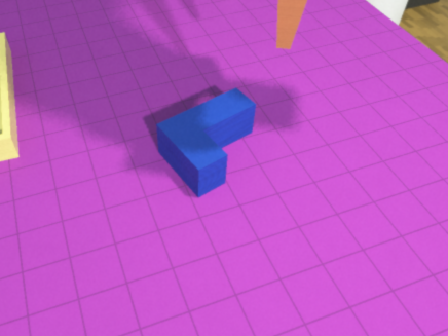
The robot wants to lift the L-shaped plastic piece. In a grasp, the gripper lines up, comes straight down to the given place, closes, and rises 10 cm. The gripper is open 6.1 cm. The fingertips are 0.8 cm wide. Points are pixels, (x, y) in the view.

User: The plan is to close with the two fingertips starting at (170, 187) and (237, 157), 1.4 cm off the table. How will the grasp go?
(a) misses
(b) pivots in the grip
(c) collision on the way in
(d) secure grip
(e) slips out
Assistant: d
